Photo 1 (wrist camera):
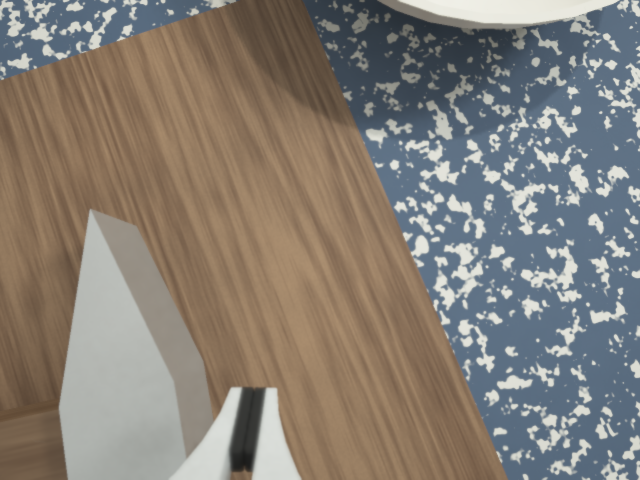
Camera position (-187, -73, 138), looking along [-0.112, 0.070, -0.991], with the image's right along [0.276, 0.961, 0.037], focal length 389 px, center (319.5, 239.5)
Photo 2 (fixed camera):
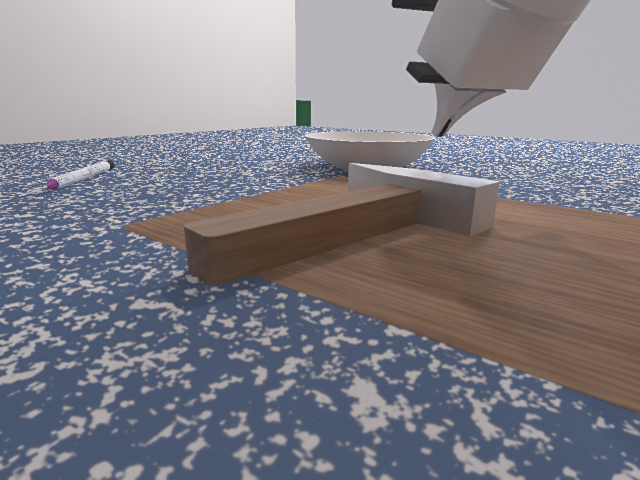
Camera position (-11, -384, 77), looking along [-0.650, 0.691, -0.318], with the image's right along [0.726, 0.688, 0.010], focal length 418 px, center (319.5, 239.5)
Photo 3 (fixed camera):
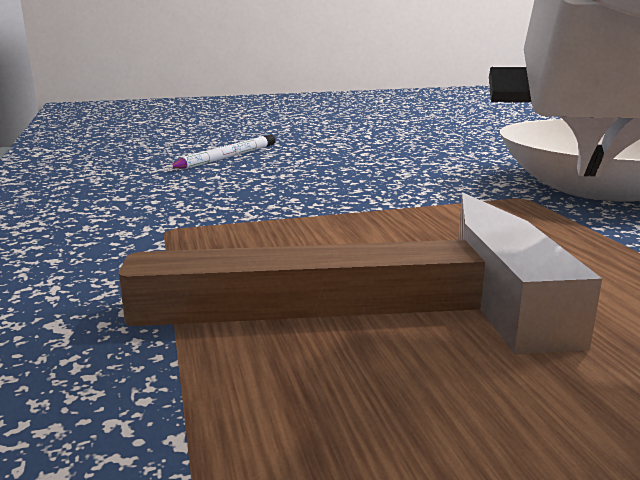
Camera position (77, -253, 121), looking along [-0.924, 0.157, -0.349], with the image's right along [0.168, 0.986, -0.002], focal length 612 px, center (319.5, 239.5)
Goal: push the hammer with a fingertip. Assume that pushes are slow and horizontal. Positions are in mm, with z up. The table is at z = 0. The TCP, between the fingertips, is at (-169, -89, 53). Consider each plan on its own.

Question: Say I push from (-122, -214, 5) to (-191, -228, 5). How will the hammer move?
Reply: It slides, and turns clockwise by about 20° (seen from above).

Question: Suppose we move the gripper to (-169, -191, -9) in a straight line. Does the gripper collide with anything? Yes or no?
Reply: Yes

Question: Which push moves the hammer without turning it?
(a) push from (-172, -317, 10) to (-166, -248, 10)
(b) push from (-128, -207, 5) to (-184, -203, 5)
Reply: (a)

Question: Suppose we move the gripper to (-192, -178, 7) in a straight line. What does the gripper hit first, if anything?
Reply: The hammer

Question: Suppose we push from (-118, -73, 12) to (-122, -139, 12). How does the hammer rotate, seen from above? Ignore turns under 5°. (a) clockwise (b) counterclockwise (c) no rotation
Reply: a

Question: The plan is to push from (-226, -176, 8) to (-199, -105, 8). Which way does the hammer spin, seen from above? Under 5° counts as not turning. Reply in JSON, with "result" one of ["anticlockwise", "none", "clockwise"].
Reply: {"result": "clockwise"}

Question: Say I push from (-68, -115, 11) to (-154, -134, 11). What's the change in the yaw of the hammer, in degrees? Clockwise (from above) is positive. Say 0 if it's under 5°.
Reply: 0

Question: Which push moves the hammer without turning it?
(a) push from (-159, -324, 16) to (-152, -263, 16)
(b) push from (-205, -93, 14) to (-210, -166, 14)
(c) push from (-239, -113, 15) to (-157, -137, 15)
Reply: (a)

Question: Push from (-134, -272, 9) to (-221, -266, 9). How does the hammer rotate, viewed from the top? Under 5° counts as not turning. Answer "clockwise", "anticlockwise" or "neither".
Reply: clockwise
